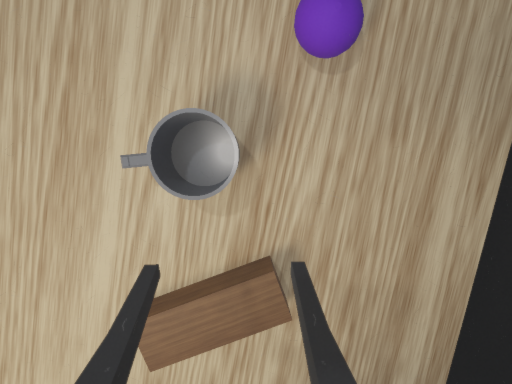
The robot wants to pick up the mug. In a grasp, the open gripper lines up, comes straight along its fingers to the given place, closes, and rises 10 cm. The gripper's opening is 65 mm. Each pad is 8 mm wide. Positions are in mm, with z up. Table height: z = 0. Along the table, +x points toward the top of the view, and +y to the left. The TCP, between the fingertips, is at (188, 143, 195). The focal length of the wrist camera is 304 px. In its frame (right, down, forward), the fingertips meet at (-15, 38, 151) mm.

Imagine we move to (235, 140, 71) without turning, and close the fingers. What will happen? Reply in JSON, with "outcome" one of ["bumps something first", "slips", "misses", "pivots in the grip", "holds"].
{"outcome": "holds"}

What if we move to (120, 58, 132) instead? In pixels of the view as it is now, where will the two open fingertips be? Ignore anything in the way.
(303, 320) and (389, 318)

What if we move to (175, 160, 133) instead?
(160, 252) and (252, 250)

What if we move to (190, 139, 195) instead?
(166, 265) and (297, 262)

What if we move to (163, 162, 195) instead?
(122, 317) and (251, 313)

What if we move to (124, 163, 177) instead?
(138, 363) and (250, 359)

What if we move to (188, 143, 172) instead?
(170, 253) and (284, 251)

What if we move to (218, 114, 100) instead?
(227, 185) and (308, 184)
